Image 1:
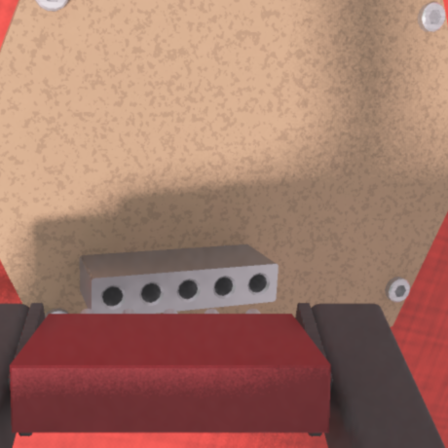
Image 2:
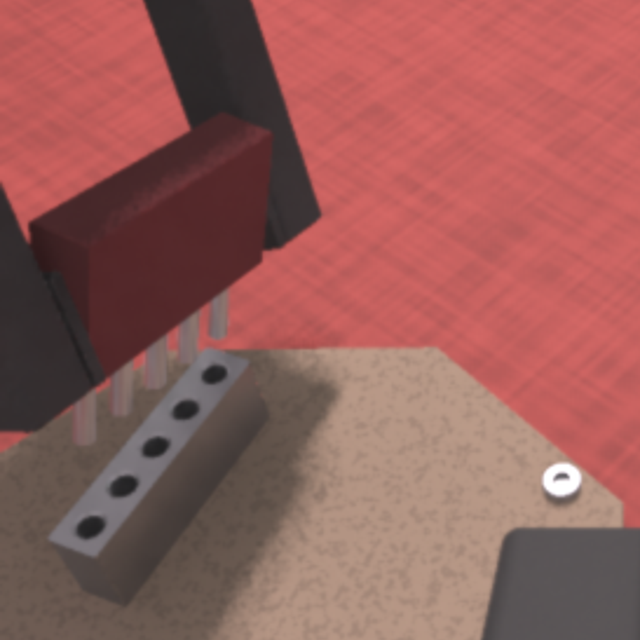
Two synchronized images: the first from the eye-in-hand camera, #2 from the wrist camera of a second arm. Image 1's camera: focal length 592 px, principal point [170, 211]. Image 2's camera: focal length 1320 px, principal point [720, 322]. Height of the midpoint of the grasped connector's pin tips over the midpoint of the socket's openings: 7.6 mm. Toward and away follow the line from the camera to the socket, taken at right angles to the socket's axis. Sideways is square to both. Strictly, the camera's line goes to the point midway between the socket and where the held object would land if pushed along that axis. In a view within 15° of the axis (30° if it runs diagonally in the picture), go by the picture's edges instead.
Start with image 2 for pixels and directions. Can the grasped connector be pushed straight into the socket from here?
Not yet. Tilt the grasped connector's tail end 19° left and 4° toward the camera, pivoting on its leading end. Move the grasped connector 4.1 mm left and 5.2 mm toward the camera. Then push it straight in.

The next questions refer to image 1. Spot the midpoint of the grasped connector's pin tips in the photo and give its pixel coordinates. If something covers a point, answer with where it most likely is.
[170, 316]

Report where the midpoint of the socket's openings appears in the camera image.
[188, 290]

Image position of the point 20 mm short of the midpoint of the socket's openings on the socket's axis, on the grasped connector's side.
[226, 331]

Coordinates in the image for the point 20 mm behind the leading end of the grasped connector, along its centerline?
[170, 350]

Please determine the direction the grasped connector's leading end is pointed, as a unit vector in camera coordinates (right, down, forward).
[0.00, -0.10, 1.00]

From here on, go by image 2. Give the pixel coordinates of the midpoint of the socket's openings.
[154, 445]

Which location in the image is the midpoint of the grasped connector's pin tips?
[155, 382]

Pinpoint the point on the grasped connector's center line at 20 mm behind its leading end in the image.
[158, 280]

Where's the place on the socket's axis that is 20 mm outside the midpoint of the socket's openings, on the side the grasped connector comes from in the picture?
[114, 365]

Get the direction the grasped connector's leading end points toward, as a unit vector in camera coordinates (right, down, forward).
[-0.26, 0.79, 0.55]

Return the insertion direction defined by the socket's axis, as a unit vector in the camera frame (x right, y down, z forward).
[-0.03, 0.66, 0.75]

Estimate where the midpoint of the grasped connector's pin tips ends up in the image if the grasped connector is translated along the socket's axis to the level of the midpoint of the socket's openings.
[168, 412]

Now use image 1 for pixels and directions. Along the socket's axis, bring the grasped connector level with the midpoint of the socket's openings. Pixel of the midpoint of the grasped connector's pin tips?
[159, 301]
